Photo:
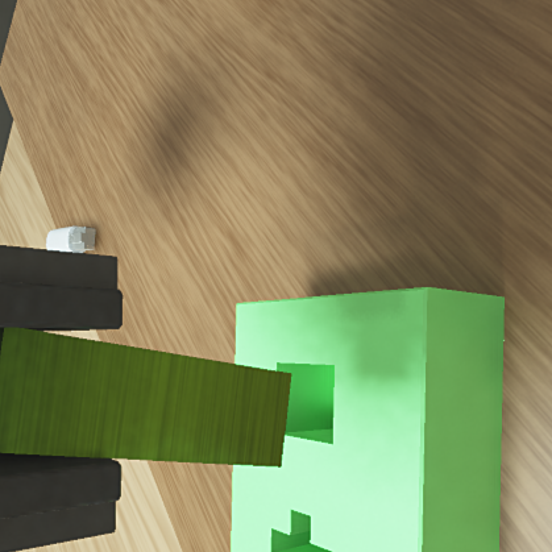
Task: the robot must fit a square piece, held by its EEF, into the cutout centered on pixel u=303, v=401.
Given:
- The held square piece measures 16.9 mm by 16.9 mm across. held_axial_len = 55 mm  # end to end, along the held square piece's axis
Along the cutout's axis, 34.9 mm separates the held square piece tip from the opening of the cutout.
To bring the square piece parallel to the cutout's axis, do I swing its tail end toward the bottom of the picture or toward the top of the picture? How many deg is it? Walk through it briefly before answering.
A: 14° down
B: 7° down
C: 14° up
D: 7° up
Tip at [259, 415]
50 mm back along its center line: [7, 387]
If it were straight, that would be at [6, 429]
The difference has a component of 42.3 px toward the top of the picture
At about 6.81 px/mm, that's 42.3 / 6.81 = 6.2 mm
Its tail end leans asin(6.2 / 50) = 7° that way, so its tip points toward the bottom of the picture
So: B

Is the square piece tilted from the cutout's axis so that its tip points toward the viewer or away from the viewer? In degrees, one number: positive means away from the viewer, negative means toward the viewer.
0

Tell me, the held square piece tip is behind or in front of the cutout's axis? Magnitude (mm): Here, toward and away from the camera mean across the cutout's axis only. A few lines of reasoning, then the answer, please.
Tip at [259, 415], cutout at [303, 401]
Gap along the axis ≈ 34.9 mm
Pushed straight in, it lands at [374, 409]
Its miss has a component of 69.8 px toward the viewer
Scale that way ≈ 3.42 px/mm
Offset = 69.8 / 3.42 = 20.4 mm
So: 20.4 mm in front

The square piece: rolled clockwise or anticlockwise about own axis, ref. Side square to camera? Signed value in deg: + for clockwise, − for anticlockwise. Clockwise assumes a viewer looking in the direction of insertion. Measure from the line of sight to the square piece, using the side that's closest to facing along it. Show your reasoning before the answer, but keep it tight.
Across its tip, its midline runs from [254, 453] to [263, 377]
Square to the camera, that would run from [255, 453] to [262, 377]
So it's rolled about 2° clockwise
So: 2

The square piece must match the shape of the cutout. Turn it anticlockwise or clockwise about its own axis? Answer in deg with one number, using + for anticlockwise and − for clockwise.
0

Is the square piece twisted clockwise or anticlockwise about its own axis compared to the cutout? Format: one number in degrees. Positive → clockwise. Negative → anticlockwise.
0

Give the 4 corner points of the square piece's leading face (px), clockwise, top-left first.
[238, 376], [291, 380], [282, 460], [230, 447]

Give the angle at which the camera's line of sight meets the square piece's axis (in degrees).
47

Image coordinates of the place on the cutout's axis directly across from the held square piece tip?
[193, 405]

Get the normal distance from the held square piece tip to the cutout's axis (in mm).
20.6
